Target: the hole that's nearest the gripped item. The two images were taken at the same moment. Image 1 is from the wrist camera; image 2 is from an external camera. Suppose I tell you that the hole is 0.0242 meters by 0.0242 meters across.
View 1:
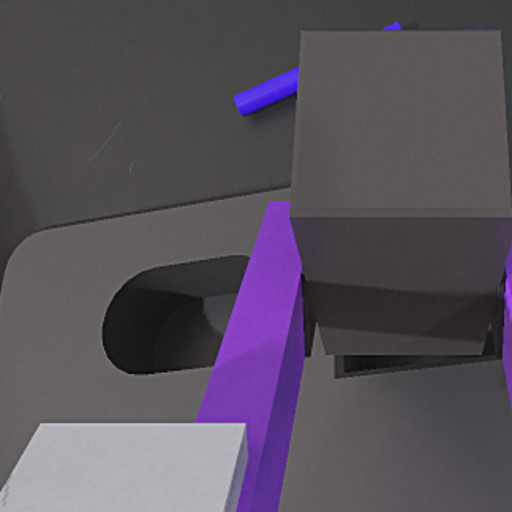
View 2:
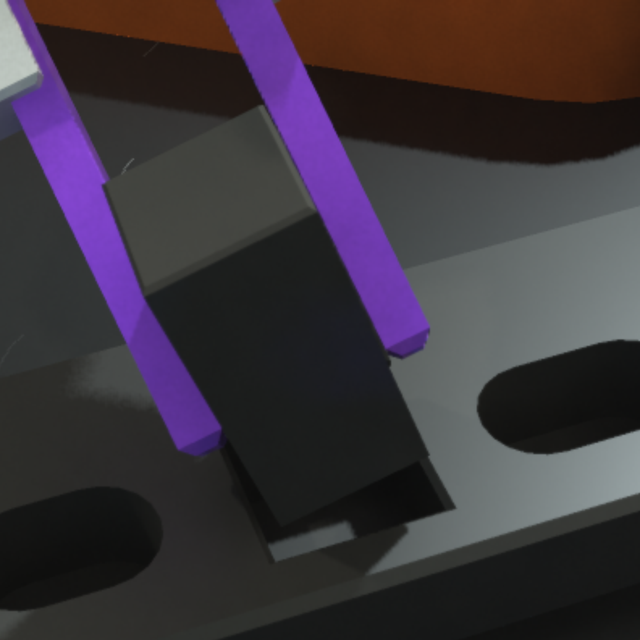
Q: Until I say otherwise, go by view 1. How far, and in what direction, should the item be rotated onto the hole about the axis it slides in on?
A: 2 degrees counterclockwise

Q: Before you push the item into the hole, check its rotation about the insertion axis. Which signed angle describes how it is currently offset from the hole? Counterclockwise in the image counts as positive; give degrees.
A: -2°

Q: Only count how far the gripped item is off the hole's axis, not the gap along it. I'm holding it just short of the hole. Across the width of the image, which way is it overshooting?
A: To the left.

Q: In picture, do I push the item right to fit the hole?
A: Yes

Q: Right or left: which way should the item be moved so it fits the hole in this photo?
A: right

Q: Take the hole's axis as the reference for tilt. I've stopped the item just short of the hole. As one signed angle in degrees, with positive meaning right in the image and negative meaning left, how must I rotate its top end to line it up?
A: -17°

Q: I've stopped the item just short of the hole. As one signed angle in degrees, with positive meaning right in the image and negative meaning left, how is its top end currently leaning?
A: 17°

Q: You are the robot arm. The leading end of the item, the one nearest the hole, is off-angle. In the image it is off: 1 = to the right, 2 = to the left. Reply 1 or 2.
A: 2

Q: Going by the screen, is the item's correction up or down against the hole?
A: The correction is up on the screen.

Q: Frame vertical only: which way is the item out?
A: Toward the bottom

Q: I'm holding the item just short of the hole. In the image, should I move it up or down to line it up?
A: up
